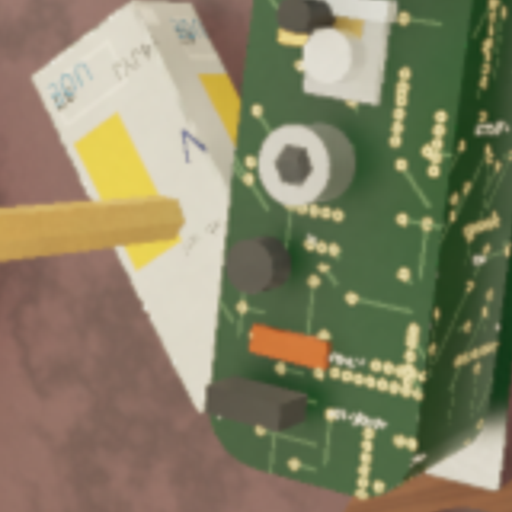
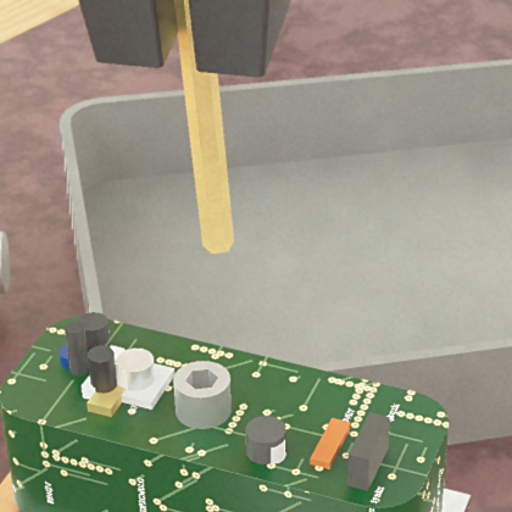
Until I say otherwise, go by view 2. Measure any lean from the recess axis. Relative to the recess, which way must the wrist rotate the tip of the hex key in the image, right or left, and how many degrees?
Left, 2.9 degrees
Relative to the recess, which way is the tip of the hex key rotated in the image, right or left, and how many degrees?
Right, 2.9 degrees
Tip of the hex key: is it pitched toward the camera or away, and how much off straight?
Away, 7.7°
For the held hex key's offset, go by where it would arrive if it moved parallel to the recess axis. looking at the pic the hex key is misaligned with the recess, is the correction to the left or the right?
to the left
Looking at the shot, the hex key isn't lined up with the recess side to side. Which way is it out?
Right
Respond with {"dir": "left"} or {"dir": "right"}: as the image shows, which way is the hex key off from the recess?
{"dir": "right"}
